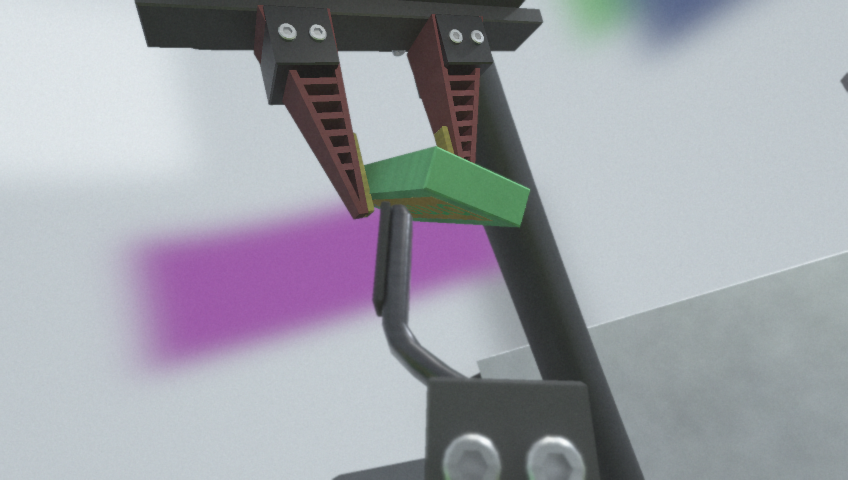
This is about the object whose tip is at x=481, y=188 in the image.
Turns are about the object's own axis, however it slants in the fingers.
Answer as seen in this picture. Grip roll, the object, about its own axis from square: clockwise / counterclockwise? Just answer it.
clockwise
